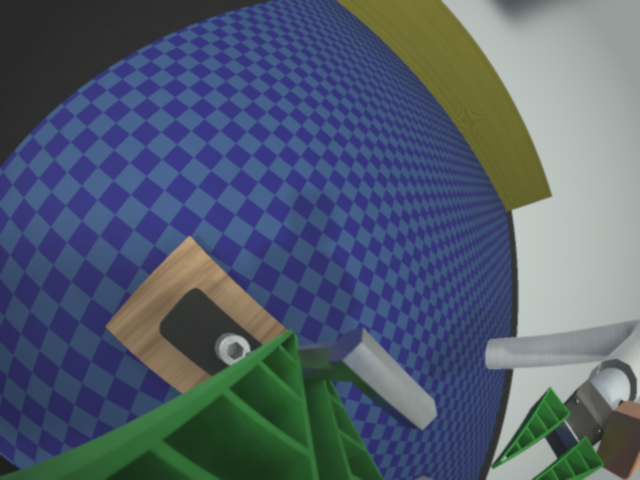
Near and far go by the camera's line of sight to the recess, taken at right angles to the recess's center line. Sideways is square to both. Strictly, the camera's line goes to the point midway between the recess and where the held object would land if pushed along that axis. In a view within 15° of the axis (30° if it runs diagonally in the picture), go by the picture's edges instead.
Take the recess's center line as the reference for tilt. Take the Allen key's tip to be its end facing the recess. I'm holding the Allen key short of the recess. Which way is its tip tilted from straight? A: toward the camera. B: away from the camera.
B
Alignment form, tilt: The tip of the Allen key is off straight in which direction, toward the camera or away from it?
The tip is off straight by 7° away from the camera.
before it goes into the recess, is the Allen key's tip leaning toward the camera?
no
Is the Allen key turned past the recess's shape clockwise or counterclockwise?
clockwise
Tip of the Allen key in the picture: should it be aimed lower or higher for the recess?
higher
